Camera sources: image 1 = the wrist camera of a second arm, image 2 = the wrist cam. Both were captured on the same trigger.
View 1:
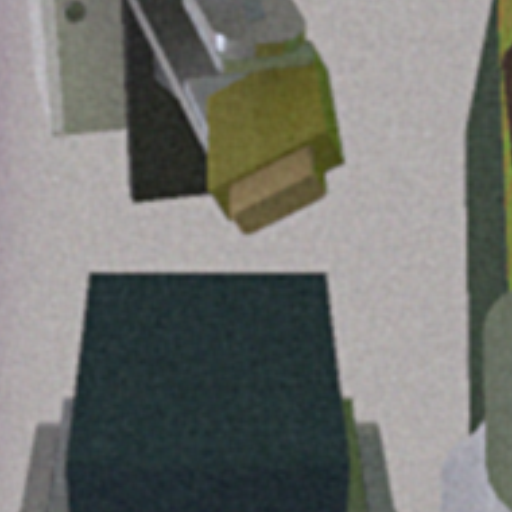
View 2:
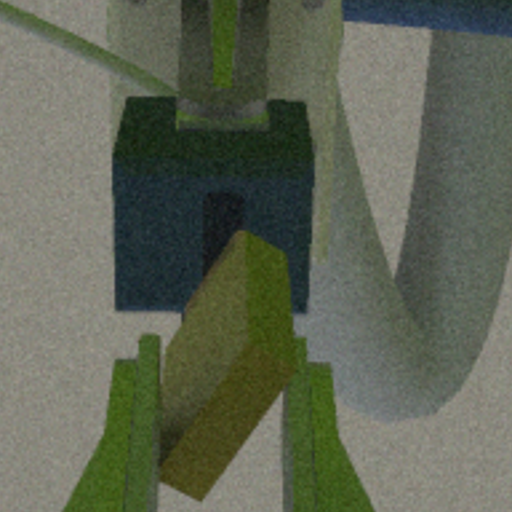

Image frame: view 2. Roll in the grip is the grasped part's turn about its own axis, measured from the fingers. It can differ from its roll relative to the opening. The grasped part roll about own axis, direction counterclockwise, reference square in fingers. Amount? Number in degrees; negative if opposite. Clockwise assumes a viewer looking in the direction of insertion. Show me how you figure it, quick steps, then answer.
Across its tip, its midline runs from (211, 268) to (238, 283)
Square in the fingers, that would run from (208, 275) to (241, 276)
So it's rolled about 31° clockwise
So: -31

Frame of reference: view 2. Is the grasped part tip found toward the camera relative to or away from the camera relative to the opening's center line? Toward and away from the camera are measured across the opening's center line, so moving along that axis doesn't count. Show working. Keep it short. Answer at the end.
View 2: tip at (224, 276), opening at (222, 239)
View 1: tip at (279, 205), opening at (213, 360)
Let g be the gap along the axis, d the offset away from view 2's camera, and s the offset to the right in view 2
s ≈ 0.4 mm
In view 2 it looks 4.8 mm out along the axis: 0.38 g + 0.92 d = 4.8
In view 1 it looks 21.8 mm out along the axis: 0.61 g + 0.79 s = 21.8
Solving: g = 35.2 mm, d = -9.3 mm
So: Toward

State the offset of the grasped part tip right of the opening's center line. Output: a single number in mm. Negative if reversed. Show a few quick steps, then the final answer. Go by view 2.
Tip at (224, 276), opening at (222, 239)
Gap along the axis ≈ 35.3 mm
Pushed straight in, it lands at (226, 184)
Its miss has a component of 2.5 px right
Scale that way ≈ 6.33 px/mm
Offset = 2.5 / 6.33 = 0.4 mm
So: +0.4

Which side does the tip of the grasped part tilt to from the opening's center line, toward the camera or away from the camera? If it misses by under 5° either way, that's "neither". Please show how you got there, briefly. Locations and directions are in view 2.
Tip at (224, 276)
30 mm back along its center line: (224, 387)
If it were straight, that would be at (223, 385)
The difference has a component of 2.4 px away from the camera
At about 7.85 px/mm, that's 2.4 / 7.85 = 0.3 mm
Its back end leans asin(0.3 / 30) = 1° that way, so its tip points toward the camera
So: neither

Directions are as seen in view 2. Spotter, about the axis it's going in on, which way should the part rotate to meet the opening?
Counterclockwise

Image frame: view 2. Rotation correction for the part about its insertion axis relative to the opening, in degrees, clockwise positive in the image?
-31
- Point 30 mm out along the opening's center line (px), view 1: (213, 227)
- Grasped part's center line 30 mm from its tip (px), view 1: (269, 106)
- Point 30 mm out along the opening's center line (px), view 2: (221, 322)
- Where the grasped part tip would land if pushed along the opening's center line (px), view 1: (291, 357)
